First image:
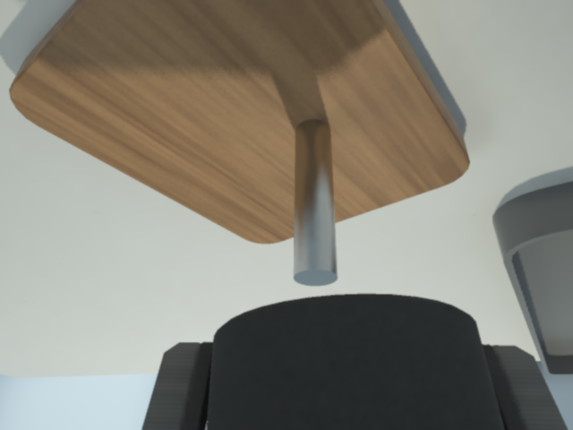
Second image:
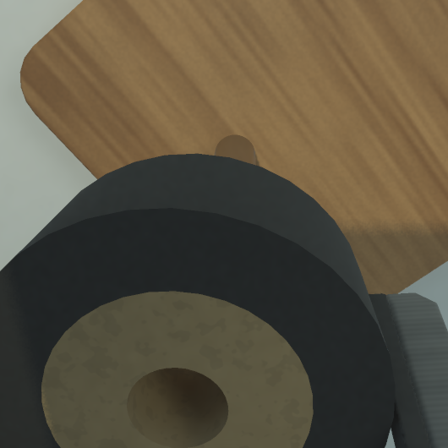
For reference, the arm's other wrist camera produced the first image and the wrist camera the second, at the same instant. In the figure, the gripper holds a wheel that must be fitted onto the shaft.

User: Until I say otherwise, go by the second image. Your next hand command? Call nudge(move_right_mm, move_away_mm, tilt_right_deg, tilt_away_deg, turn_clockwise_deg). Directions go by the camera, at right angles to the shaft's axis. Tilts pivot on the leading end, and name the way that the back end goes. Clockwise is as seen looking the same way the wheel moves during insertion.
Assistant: nudge(2.6, -6.6, 2, 0, 0)
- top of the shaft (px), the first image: (315, 278)
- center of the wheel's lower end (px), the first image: (341, 335)
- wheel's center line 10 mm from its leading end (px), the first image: (347, 405)
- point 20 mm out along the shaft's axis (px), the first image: (317, 395)
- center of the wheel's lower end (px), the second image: (199, 309)
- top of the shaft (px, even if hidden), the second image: (230, 223)
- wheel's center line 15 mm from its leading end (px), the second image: (180, 396)
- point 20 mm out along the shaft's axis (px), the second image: (224, 299)
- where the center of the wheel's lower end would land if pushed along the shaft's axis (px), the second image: (206, 263)
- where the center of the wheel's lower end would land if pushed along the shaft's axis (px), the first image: (337, 265)
